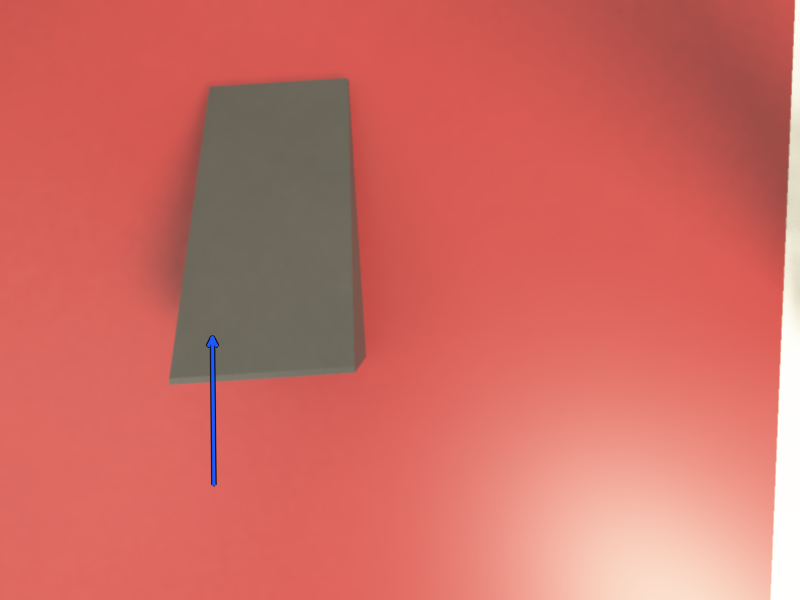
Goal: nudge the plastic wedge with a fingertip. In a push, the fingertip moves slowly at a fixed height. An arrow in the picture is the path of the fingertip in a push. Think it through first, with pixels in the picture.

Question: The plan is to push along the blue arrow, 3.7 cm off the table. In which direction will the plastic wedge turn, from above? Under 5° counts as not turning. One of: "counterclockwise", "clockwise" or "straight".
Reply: Center of mass: [281, 259]
Path: [213, 484] to [212, 337]
Looking along the push, its line passes 1.9 cm left of the center of mass.
Pushing on the left turns it clockwise.
Answer: clockwise
